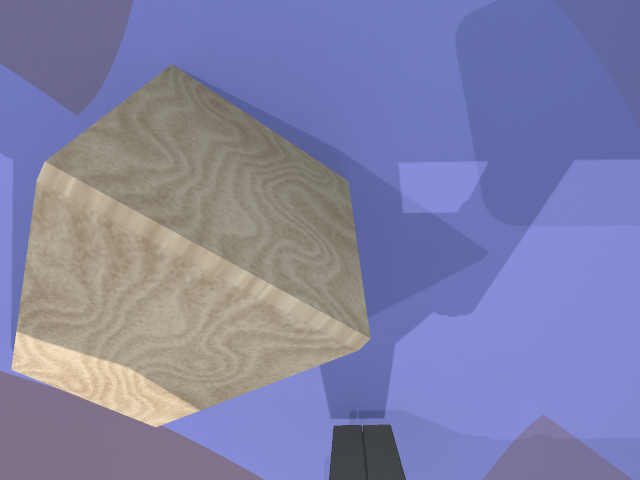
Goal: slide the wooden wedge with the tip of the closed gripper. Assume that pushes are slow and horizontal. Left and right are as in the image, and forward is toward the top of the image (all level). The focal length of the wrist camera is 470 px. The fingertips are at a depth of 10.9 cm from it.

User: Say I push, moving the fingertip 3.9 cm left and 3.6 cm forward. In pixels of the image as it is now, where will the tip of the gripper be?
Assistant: (165, 326)

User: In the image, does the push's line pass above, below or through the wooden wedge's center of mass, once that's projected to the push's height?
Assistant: Below it

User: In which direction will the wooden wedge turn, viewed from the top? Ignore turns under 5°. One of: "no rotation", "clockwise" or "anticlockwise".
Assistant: clockwise
